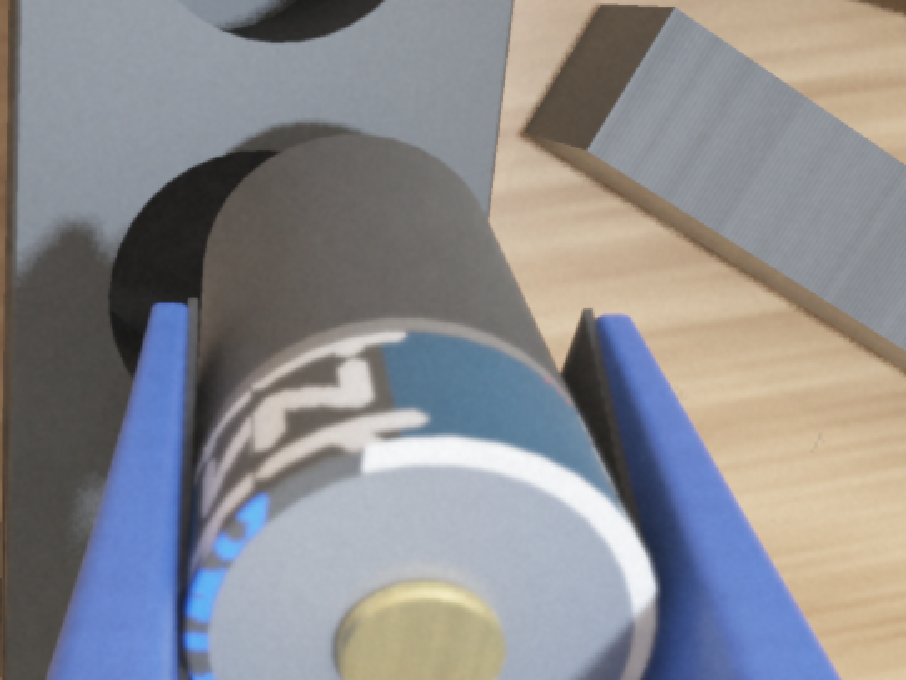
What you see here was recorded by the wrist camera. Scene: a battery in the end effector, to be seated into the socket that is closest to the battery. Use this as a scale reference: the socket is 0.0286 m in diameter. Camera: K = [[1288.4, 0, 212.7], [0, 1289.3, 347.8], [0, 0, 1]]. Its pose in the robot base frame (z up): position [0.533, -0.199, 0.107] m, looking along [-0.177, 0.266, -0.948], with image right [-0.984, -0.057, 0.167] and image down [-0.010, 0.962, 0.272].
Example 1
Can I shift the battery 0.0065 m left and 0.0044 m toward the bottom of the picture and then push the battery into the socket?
Not yet. Swing the battery's tail end 10° right and 11° toward the top of the picture, pivoting on its leading end. Then make that move, and push it straight in.
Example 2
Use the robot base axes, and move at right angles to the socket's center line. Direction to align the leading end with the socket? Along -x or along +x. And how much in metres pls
+x, 0.0062 m
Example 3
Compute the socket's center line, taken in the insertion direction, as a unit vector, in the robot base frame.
[0.00, 0.00, -1.00]
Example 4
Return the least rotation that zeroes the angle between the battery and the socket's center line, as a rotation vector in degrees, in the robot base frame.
[12, -10, 0]
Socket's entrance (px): (256, 298)
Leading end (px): (348, 272)
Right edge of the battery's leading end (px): (492, 277)
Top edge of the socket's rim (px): (257, 150)
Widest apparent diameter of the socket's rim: 295 px
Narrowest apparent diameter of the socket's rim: 279 px
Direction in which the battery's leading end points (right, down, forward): [0.01, -0.46, 0.89]
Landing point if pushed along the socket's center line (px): (322, 251)
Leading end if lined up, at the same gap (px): (276, 322)
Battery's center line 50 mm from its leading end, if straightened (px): (600, 477)
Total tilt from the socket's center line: 16°
